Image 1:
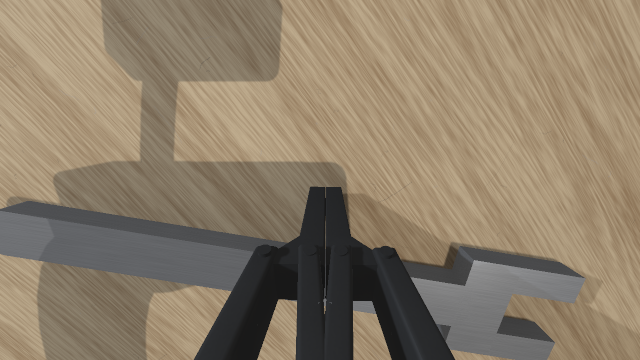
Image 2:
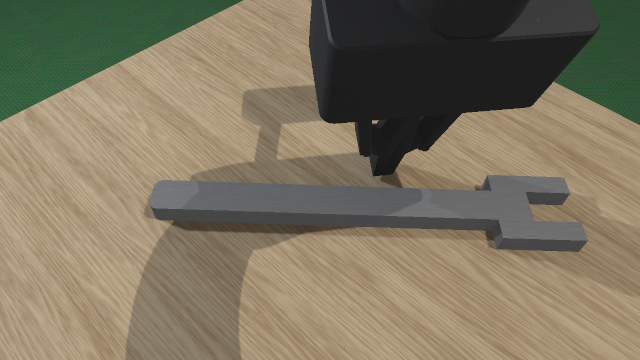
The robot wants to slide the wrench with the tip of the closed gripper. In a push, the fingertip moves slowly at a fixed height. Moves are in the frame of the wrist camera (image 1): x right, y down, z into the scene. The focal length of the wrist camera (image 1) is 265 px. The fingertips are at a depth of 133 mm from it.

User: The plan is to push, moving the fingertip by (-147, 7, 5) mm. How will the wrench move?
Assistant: It slides along with almost no turn.

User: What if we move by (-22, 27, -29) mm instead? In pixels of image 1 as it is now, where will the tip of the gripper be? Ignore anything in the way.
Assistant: (271, 278)
